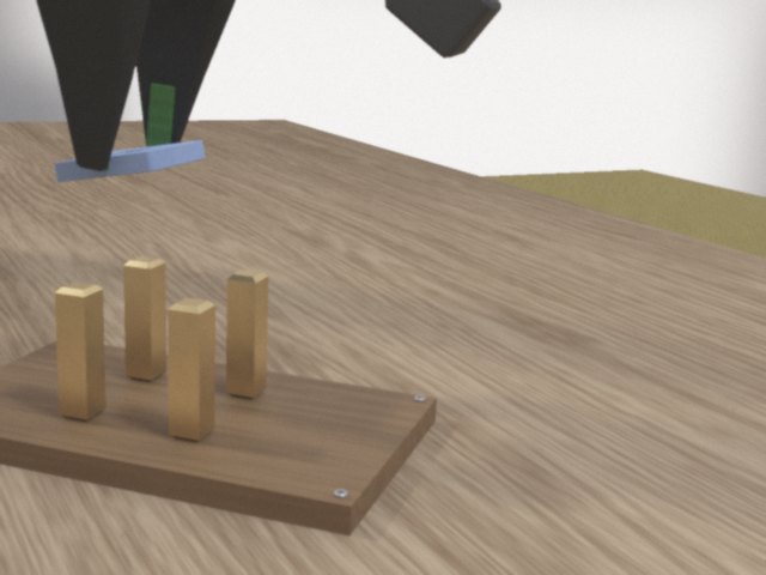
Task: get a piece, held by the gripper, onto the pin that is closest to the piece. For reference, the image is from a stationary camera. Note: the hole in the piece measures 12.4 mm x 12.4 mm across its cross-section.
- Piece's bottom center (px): (133, 170)
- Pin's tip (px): (144, 259)
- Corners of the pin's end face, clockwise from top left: (130, 260), (141, 256), (159, 258), (148, 262)
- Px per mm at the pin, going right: 2.6
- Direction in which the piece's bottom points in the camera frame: [0.13, 0.97, 0.19]
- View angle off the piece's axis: 87°
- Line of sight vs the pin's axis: 76°
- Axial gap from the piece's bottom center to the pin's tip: 35.2 mm
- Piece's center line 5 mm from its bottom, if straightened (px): (133, 157)
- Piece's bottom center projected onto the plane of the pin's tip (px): (135, 260)
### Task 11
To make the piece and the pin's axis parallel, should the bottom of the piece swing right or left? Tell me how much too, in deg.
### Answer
9° left
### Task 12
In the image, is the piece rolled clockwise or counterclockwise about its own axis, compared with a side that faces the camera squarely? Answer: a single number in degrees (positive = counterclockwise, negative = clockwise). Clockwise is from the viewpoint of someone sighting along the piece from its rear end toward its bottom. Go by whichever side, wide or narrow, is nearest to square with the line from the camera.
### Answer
-32
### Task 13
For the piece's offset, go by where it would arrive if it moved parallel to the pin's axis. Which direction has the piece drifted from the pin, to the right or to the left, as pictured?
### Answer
It has drifted to the left.
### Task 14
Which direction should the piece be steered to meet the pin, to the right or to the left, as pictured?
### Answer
It should be steered to the right.
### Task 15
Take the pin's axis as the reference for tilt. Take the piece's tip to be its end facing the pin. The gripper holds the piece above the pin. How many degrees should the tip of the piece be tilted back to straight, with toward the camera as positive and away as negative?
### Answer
-6°
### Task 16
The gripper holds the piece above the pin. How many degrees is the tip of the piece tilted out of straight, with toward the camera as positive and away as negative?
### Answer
+6°
